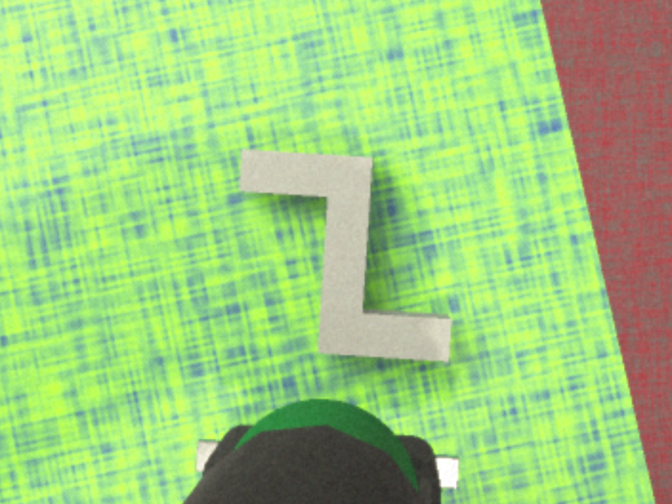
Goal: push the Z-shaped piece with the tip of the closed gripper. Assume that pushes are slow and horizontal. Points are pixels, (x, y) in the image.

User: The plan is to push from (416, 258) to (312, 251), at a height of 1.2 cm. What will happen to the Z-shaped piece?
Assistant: It slides along with almost no turn.
